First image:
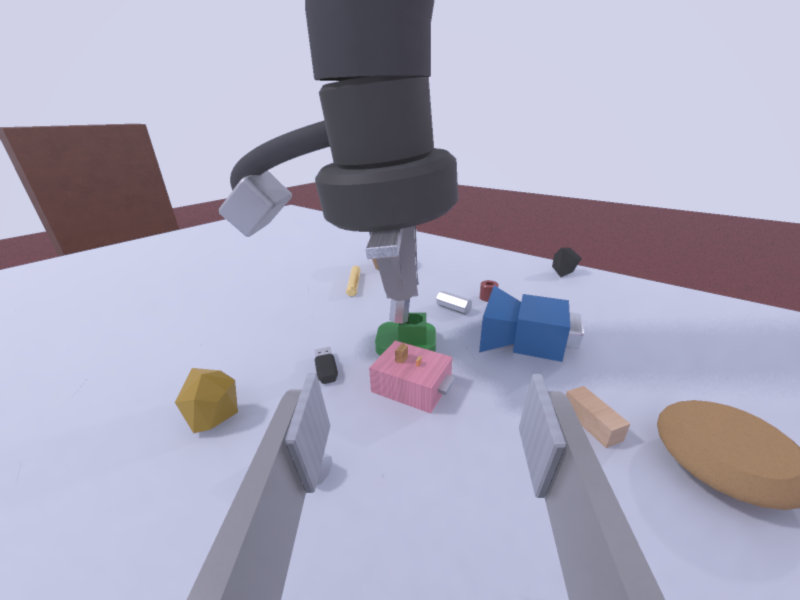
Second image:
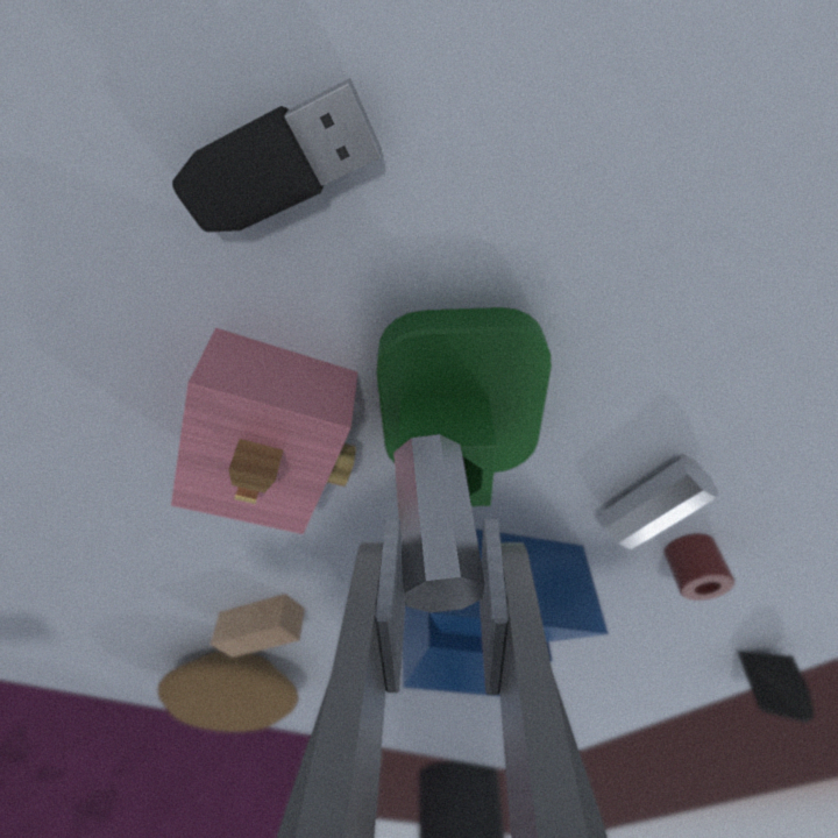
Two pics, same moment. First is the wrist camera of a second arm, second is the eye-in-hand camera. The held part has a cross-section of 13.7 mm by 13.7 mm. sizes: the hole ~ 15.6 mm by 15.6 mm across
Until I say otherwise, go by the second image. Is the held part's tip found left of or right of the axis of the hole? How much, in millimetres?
Left, 4.0 mm
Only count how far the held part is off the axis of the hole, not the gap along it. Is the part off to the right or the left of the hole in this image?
The left
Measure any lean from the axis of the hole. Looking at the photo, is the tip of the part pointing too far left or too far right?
It's pointing too far left.
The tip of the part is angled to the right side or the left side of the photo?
It is angled to the left side.
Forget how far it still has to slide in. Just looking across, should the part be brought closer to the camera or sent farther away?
farther away
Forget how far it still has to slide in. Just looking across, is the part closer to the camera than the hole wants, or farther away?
closer
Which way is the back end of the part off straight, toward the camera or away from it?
Away from the camera, by 6°.
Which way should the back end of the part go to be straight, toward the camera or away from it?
Toward the camera, by 6°.
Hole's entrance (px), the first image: (412, 318)
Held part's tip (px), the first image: (398, 318)
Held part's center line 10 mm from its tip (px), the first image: (399, 306)
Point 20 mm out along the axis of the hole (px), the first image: (412, 295)
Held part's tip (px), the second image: (427, 456)
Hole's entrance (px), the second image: (447, 480)
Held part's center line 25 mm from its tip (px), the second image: (441, 569)
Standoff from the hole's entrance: 2.3 mm
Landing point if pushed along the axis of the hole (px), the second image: (427, 448)
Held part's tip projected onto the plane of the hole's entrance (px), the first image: (398, 321)
